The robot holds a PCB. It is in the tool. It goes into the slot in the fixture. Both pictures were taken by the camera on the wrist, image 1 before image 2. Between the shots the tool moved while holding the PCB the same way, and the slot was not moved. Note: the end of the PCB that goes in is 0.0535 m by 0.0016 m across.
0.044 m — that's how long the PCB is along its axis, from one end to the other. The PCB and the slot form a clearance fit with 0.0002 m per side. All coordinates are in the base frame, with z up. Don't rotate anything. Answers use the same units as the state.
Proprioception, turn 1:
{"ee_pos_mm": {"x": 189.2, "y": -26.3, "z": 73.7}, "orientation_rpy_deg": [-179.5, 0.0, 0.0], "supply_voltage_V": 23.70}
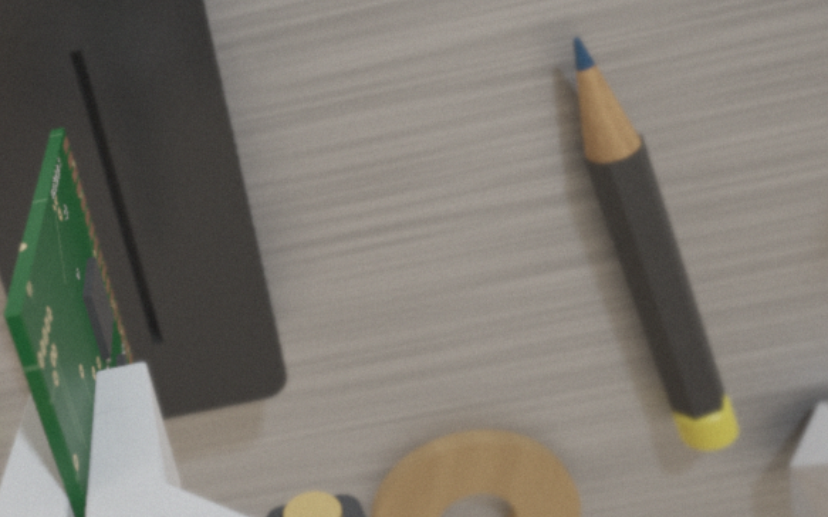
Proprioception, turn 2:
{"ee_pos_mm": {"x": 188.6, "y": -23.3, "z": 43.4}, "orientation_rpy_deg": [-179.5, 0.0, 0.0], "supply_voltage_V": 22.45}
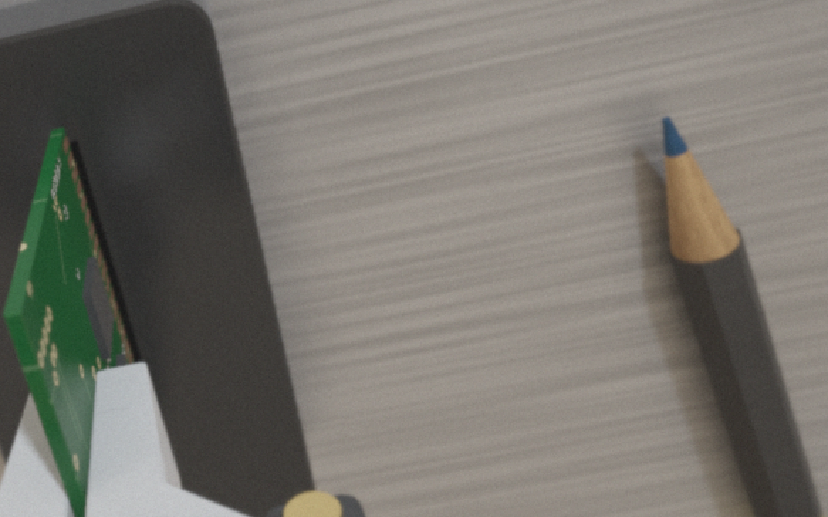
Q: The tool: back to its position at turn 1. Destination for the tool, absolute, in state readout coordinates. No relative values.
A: {"x": 189.2, "y": -26.3, "z": 73.7}
